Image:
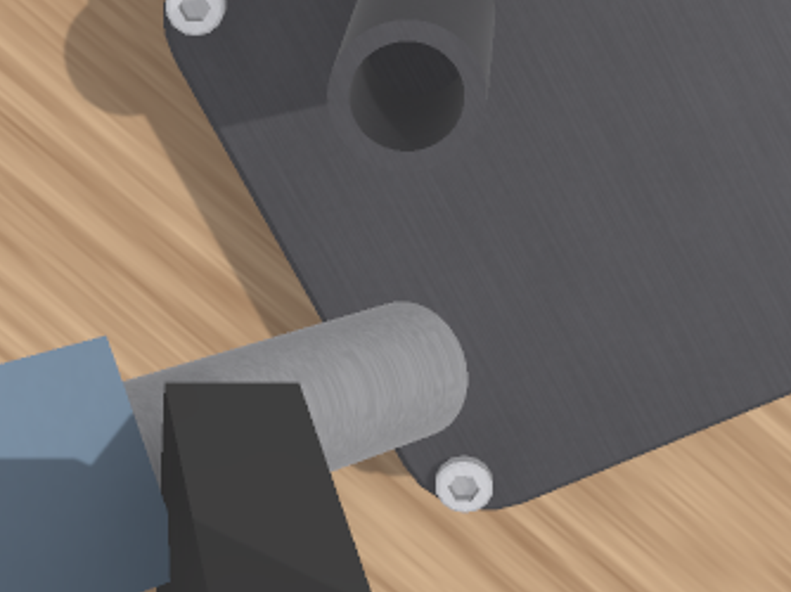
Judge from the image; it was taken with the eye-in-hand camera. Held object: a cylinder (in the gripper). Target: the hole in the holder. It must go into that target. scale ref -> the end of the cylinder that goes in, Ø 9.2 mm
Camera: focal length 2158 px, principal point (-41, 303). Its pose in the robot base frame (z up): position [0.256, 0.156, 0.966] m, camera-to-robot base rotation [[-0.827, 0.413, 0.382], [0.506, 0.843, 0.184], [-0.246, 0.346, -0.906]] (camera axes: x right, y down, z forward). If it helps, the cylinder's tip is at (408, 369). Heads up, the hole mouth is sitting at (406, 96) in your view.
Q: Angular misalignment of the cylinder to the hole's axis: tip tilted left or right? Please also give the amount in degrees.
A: right, 32.9°
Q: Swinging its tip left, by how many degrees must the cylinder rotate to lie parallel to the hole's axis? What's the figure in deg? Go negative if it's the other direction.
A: 32.9
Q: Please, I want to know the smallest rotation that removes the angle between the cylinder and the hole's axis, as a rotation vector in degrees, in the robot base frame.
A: [-21, -26, 0]
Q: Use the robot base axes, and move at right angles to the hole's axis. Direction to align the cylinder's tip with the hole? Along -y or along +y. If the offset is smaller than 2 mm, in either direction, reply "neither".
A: -y
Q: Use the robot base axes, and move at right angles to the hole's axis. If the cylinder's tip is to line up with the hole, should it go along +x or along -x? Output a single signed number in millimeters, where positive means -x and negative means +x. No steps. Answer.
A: -2.0
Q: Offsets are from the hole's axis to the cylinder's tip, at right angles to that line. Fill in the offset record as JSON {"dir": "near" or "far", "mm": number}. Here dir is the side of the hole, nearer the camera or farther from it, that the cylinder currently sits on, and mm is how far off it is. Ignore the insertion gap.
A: {"dir": "far", "mm": 2.0}
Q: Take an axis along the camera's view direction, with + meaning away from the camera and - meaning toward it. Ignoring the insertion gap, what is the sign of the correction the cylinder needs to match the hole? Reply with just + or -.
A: -
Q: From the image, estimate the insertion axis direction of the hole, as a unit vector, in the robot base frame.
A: [0.00, 0.00, -1.00]
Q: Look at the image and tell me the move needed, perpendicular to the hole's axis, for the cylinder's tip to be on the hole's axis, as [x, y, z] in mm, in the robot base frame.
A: [2.0, -4.0, 0.0]
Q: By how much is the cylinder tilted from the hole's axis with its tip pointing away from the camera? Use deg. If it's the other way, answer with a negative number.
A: 1.2
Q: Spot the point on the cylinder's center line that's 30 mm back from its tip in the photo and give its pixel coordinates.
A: (99, 471)
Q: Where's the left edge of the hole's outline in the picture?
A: (349, 87)
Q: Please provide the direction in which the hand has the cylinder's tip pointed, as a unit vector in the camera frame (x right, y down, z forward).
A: [0.73, -0.17, 0.66]
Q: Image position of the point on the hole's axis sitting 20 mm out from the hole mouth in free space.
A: (392, 158)
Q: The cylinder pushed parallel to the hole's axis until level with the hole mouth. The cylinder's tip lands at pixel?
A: (446, 124)
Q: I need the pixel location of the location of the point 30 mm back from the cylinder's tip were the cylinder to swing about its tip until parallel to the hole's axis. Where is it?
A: (376, 577)
